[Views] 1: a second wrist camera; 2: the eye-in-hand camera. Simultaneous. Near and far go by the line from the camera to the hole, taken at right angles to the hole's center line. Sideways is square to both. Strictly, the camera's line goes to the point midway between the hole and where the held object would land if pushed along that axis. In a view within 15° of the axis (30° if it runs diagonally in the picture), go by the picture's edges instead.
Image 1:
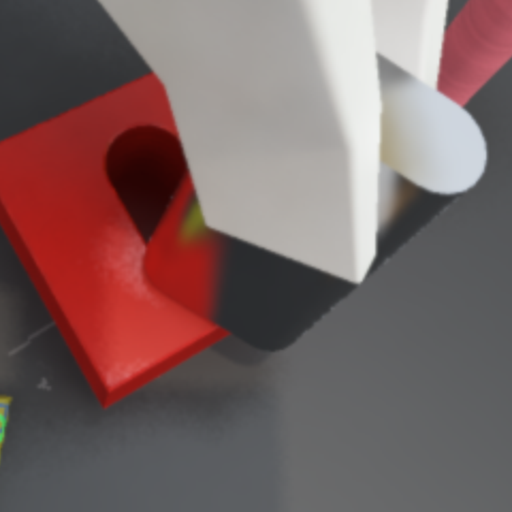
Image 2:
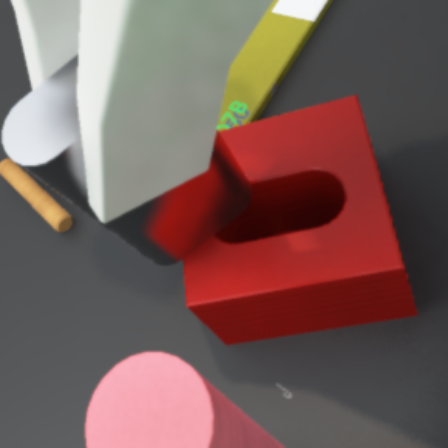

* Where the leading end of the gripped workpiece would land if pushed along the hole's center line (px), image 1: (223,291)
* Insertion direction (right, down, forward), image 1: [-0.24, 0.33, 0.91]
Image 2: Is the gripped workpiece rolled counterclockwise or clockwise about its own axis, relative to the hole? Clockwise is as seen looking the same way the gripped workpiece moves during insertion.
Counterclockwise
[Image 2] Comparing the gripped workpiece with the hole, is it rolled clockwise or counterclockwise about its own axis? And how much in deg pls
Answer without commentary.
28.4° counterclockwise
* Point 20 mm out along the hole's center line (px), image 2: (247,160)
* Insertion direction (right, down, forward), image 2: [0.42, 0.52, 0.74]
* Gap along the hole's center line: 2.7 mm
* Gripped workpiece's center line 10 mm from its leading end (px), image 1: (242,266)
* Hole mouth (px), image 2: (273,205)
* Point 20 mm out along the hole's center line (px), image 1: (184,164)
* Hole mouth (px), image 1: (172,203)
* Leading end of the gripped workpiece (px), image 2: (195,216)
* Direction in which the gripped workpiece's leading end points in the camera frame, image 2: [0.37, 0.39, 0.84]
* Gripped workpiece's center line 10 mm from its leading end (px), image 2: (182,202)
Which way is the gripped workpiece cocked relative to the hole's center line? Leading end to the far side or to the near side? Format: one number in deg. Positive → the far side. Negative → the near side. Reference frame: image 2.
+9.6
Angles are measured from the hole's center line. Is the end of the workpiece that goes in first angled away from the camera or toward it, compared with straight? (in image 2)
away
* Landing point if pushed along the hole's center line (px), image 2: (199,221)
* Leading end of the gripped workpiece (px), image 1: (225,287)
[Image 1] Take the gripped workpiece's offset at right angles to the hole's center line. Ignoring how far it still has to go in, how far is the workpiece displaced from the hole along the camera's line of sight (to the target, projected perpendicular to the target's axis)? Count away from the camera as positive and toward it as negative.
-10.0 mm
